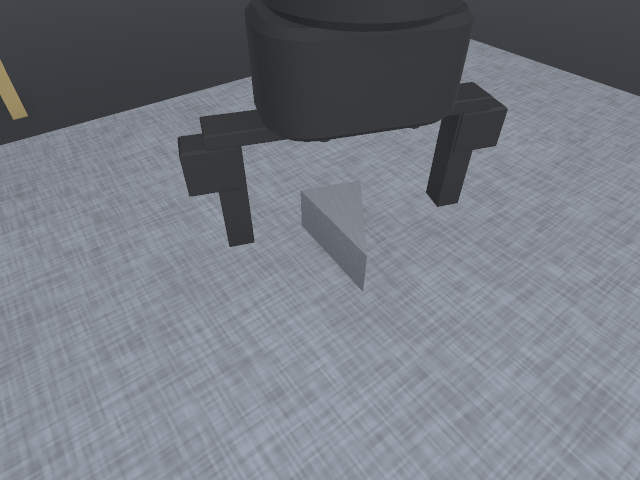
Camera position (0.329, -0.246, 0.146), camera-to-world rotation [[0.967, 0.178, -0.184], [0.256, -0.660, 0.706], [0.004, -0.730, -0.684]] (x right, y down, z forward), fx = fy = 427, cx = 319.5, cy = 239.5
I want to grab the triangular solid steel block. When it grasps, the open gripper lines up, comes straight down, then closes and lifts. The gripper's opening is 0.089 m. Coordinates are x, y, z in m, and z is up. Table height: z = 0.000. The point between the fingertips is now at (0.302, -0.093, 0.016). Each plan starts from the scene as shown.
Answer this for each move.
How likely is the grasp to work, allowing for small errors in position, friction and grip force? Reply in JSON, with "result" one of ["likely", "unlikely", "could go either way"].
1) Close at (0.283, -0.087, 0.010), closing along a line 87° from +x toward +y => {"result": "could go either way"}
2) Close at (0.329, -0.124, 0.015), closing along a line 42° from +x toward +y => {"result": "unlikely"}
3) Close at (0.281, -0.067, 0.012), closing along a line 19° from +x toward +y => {"result": "unlikely"}
